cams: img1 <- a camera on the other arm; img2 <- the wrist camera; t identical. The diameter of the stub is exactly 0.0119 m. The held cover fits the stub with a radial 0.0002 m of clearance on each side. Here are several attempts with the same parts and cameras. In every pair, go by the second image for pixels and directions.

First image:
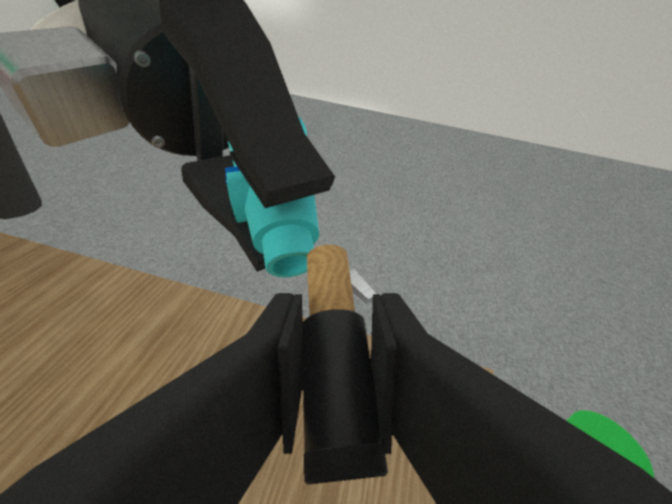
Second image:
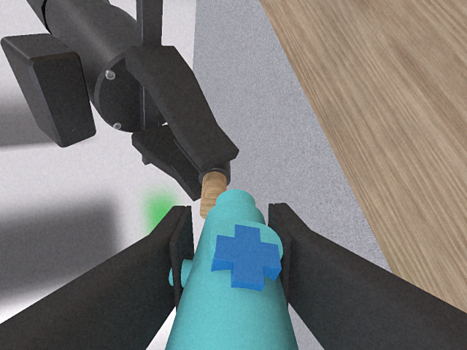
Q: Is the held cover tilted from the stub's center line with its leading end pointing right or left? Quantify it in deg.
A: 3.3° right
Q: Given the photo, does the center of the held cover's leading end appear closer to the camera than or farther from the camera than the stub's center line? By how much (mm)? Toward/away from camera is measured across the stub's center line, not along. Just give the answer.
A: 9 mm closer

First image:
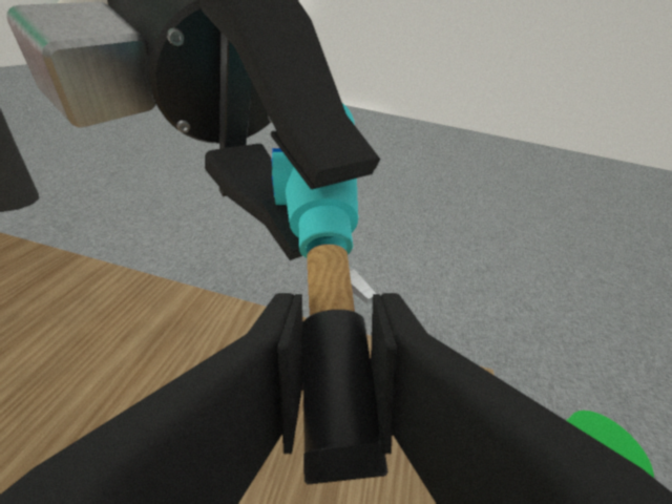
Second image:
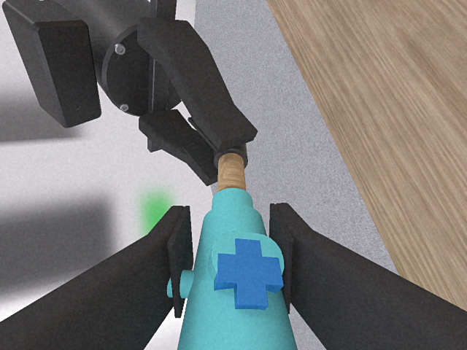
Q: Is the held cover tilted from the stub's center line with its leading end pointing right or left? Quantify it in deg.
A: 0.0°
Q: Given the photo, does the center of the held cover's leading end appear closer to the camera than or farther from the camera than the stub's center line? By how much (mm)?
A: 0 mm

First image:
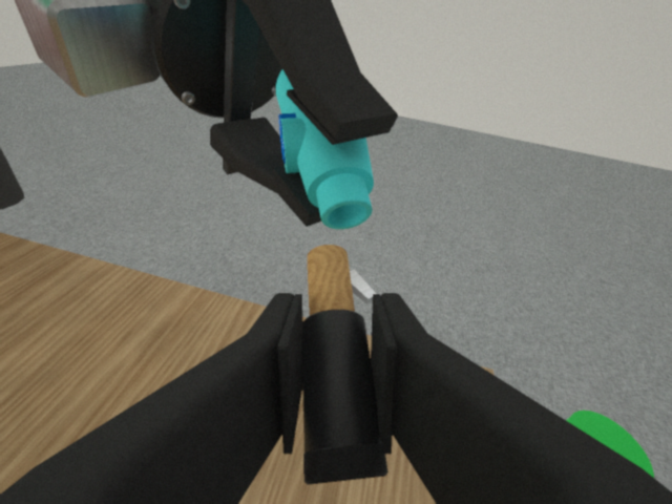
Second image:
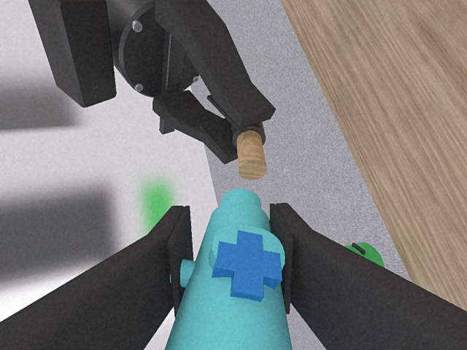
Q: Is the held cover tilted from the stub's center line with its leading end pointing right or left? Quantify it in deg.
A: 5.6° right
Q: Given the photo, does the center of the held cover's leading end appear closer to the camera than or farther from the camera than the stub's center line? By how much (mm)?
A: 5 mm farther
